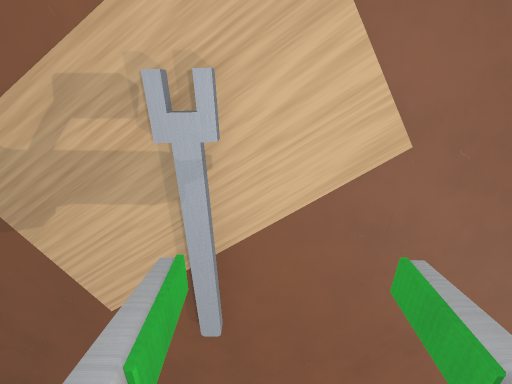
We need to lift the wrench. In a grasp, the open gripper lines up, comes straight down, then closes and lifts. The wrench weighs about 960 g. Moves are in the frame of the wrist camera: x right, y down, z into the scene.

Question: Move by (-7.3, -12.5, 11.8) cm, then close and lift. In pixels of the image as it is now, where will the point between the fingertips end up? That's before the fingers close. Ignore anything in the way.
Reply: (173, 58)

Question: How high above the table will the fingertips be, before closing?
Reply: 1.3 cm

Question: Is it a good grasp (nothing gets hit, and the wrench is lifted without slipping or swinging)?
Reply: No.
